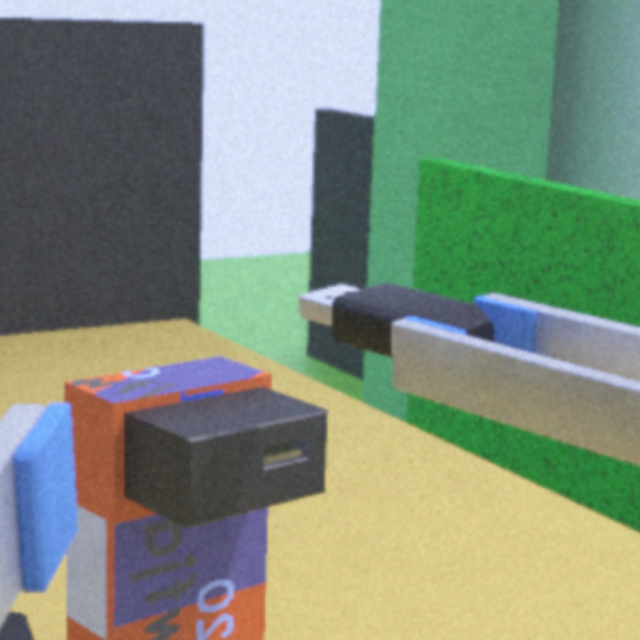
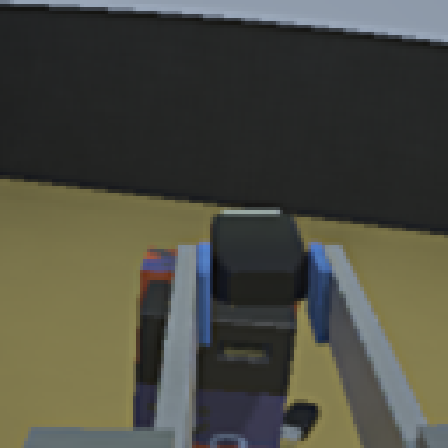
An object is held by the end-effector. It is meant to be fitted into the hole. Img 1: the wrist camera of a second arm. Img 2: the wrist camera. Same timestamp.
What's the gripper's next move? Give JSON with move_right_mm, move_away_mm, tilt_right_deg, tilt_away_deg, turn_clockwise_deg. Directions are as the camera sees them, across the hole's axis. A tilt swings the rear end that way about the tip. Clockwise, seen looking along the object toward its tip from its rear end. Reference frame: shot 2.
{"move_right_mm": -2.8, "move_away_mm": 36.3, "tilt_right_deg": -1, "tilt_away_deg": 0, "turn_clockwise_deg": 5}
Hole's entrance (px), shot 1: x=286, y=453
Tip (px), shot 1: x=320, y=300
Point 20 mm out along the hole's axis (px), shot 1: x=347, y=478
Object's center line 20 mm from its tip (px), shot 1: x=389, y=319
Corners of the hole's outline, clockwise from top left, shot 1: x=263, y=447, x=309, y=437, x=308, y=459, x=263, y=470
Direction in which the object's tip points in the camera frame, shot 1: [-0.69, -0.21, 0.69]
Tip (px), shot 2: x=250, y=219
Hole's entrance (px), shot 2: x=244, y=351
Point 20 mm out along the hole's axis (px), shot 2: x=246, y=389
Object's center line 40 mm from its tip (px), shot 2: x=261, y=283
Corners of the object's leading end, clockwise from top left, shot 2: x=222, y=208, x=278, y=208, x=278, y=229, x=222, y=229
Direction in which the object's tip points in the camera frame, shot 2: [0.00, -0.27, 0.96]
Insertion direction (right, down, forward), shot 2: [0.02, -0.27, 0.96]
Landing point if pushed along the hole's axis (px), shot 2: x=249, y=204
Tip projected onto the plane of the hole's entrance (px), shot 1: x=282, y=289
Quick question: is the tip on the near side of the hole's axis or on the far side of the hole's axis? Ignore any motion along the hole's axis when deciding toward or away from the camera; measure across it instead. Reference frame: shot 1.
Near side
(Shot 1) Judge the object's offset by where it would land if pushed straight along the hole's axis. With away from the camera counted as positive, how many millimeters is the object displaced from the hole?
-16.3 mm
